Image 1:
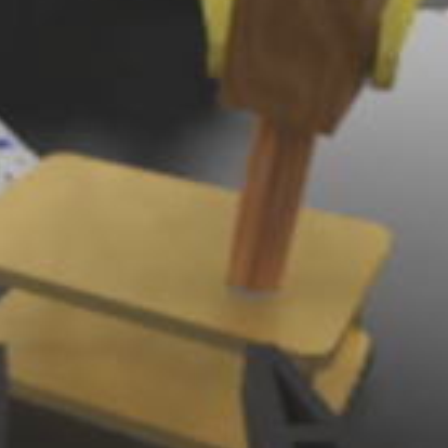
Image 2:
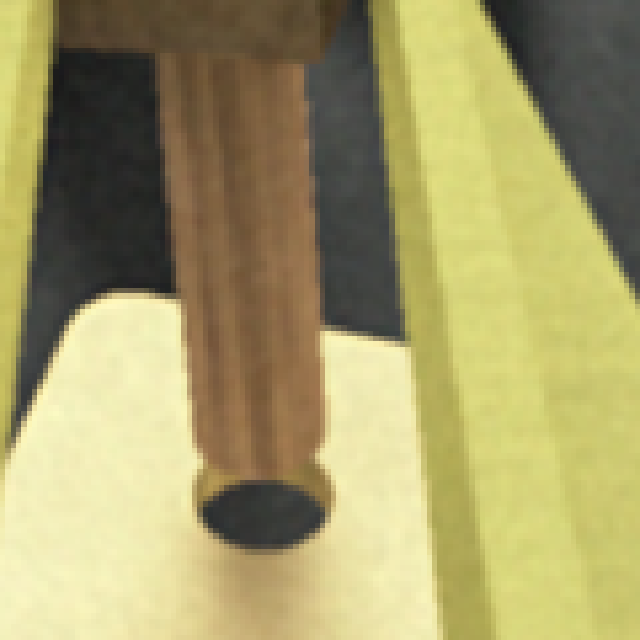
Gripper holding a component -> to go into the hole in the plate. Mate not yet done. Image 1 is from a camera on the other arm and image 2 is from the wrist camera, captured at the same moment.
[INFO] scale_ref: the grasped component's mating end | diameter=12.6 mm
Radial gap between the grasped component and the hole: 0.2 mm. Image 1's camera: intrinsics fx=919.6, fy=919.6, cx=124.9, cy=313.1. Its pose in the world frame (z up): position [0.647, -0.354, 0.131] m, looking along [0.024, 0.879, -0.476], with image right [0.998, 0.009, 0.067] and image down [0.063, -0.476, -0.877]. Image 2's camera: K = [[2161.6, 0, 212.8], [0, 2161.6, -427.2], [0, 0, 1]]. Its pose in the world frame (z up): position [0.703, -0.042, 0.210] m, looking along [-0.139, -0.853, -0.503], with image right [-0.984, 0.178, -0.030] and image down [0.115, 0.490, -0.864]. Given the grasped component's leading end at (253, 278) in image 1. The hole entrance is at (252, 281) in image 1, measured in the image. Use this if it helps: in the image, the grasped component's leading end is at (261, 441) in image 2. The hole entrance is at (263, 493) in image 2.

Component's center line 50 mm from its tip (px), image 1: (297, 73)
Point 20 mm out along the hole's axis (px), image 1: (261, 202)
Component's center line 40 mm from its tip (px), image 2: (228, 48)
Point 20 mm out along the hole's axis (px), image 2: (265, 321)
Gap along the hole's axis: 0.29 cm
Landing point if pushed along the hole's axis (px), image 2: (260, 464)
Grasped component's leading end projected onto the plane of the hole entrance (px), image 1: (252, 289)

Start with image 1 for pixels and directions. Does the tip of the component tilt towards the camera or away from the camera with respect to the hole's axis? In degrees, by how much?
Away, 7°

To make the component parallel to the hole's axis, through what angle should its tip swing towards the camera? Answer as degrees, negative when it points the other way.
7

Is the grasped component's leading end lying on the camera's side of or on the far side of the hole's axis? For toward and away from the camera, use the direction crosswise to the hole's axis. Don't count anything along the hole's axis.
Camera's side

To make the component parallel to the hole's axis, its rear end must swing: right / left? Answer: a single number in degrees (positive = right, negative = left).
-4

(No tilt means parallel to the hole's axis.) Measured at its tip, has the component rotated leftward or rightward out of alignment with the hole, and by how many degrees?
Leftward, 4°

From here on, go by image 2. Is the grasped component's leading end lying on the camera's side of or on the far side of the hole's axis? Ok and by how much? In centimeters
Far side, 0.33 cm

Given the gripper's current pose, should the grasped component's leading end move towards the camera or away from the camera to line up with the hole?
Towards
